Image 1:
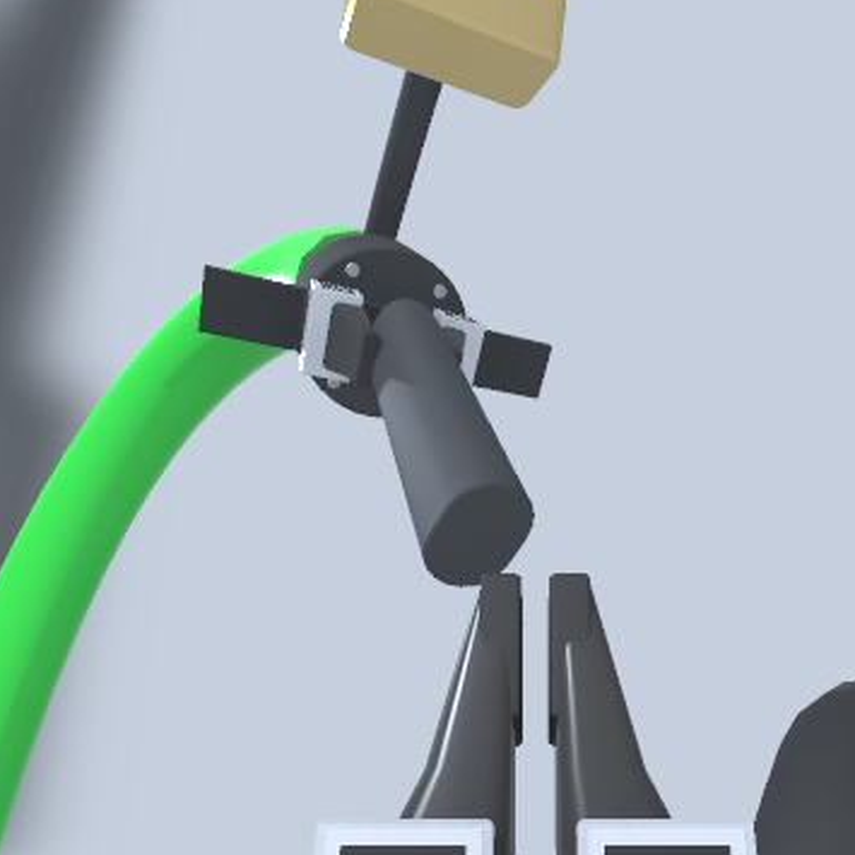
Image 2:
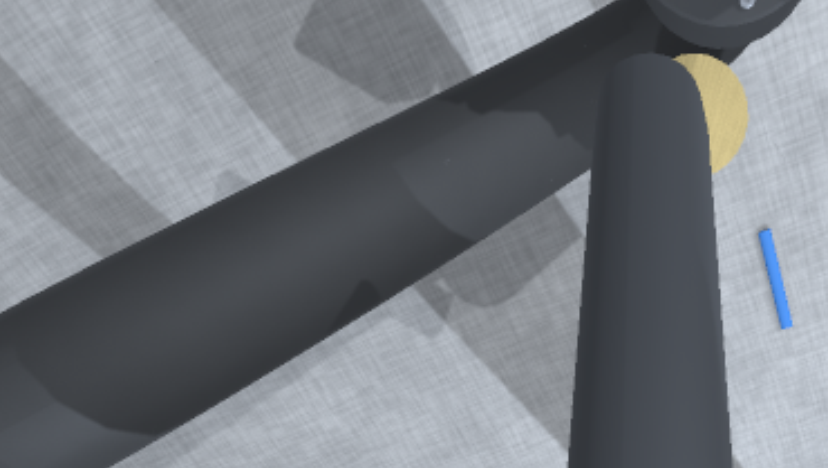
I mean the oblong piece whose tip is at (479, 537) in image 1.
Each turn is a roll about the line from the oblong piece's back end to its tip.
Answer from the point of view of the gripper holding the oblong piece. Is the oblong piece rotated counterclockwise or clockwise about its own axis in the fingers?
Counterclockwise
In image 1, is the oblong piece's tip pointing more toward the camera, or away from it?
Toward
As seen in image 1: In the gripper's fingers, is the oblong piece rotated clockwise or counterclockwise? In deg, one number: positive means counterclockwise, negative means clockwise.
-15
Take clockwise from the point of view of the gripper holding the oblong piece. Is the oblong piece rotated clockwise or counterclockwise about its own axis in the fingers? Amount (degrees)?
Counterclockwise, 15 deg
